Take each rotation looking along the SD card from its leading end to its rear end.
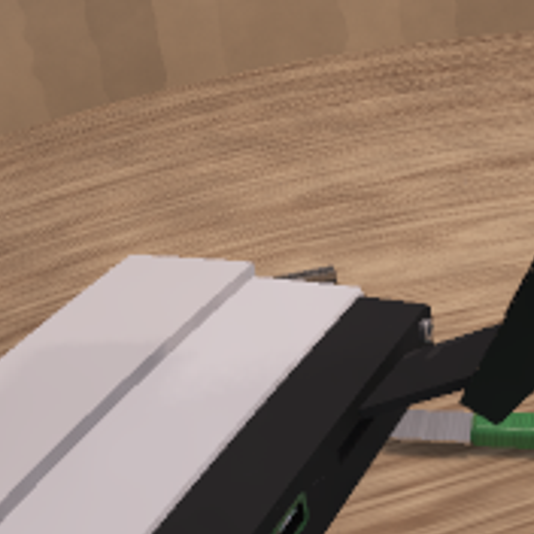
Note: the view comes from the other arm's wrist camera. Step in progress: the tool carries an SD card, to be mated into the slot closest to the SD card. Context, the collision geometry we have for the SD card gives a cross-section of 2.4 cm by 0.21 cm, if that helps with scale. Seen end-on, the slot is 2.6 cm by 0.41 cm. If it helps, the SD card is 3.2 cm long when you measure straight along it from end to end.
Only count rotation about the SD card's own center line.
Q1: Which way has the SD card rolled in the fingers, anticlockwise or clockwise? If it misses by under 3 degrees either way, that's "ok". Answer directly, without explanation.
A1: anticlockwise
